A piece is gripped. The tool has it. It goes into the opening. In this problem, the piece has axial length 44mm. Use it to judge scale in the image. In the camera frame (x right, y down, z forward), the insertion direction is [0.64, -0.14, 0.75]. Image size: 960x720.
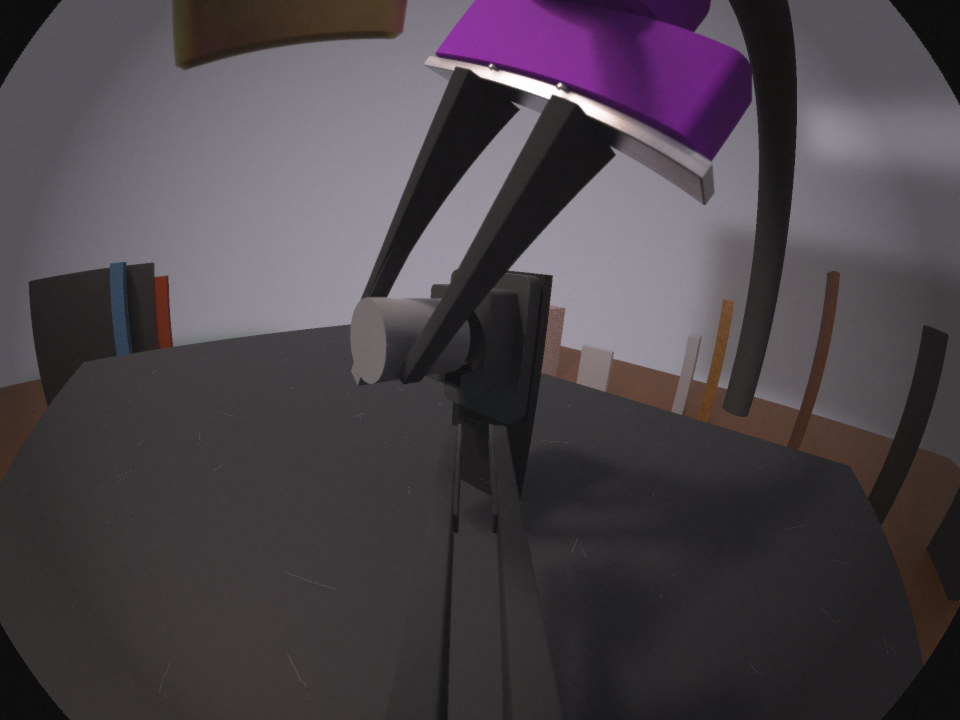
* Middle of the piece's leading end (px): (445, 335)
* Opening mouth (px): (455, 338)
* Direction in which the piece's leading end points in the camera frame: [0.73, -0.09, 0.68]
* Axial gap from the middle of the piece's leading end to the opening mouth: 9.5 mm
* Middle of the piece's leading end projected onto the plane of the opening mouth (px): (458, 333)
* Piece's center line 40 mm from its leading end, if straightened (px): (379, 345)

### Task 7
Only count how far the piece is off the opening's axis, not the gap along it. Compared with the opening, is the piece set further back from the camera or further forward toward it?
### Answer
Further forward

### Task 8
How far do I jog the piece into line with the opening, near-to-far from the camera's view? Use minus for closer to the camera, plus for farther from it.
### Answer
+2.7 mm

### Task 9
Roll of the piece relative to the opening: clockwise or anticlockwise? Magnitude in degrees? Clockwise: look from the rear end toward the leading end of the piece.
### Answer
Clockwise, 31.8 degrees

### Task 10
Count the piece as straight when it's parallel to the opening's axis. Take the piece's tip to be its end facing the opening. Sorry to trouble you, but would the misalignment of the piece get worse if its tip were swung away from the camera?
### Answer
No

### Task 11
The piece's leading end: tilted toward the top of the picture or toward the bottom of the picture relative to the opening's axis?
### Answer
Down

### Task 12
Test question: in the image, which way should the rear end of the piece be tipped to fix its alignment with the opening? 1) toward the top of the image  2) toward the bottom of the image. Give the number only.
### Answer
2
